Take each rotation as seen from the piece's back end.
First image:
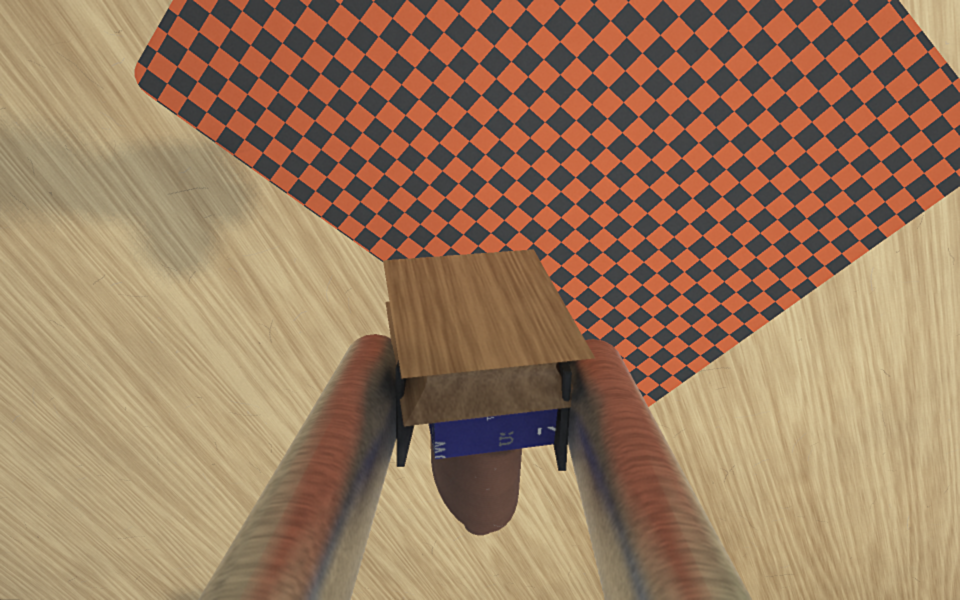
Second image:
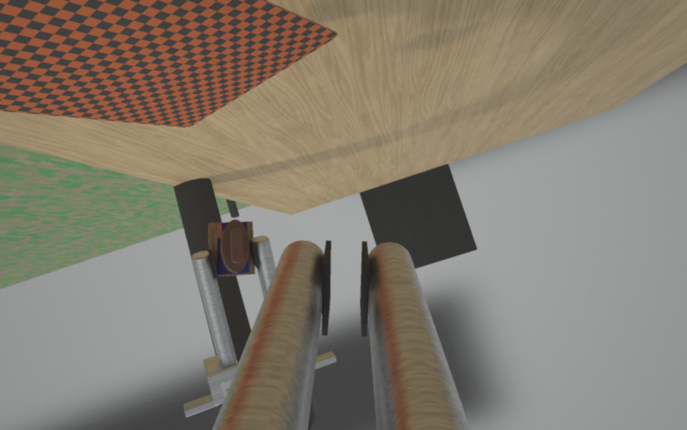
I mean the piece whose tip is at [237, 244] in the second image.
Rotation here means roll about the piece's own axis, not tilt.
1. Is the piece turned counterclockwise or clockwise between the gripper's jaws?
Counterclockwise
